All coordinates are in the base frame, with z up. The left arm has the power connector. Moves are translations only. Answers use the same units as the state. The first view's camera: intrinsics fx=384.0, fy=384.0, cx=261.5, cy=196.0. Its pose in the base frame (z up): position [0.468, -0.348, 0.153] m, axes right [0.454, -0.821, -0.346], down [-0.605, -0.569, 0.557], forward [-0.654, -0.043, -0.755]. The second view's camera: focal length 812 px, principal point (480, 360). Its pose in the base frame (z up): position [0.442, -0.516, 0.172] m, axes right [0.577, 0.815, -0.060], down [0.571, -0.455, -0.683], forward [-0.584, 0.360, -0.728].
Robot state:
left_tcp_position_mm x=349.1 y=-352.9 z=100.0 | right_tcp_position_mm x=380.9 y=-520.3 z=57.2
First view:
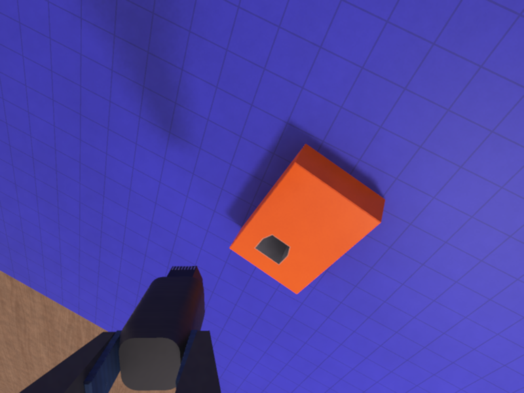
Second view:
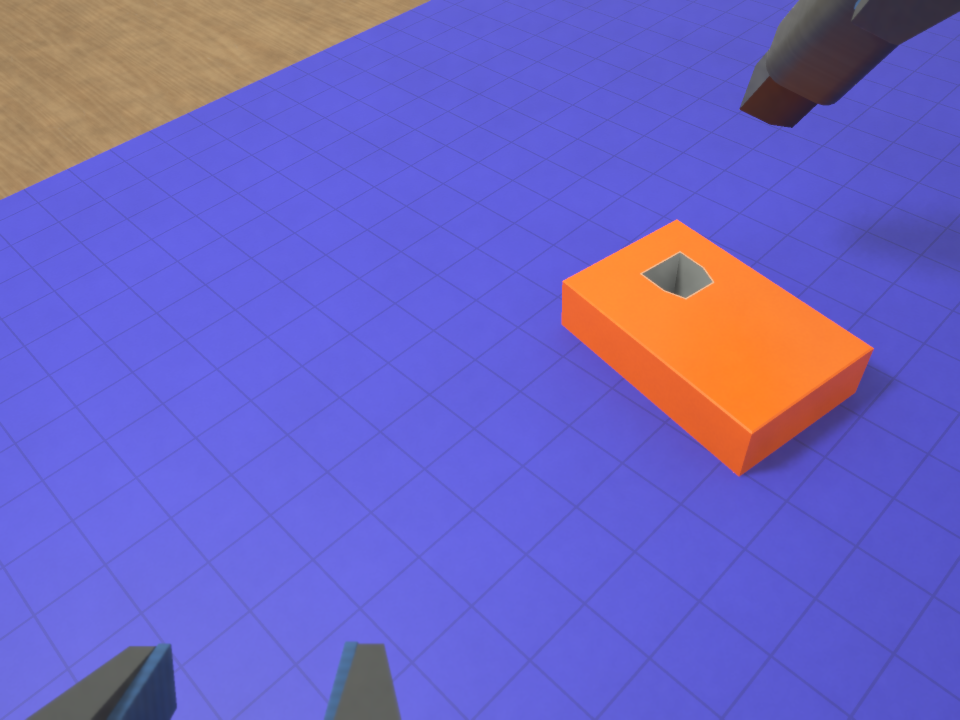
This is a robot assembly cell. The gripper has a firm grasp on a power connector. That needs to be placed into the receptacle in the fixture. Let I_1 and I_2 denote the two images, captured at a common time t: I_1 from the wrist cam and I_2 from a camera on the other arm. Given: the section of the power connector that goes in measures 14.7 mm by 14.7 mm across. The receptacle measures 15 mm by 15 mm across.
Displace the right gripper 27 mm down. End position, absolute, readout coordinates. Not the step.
x=380.9 y=-520.3 z=30.2
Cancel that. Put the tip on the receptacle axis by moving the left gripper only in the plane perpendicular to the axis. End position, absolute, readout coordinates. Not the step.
x=351.0 y=-380.3 z=100.0
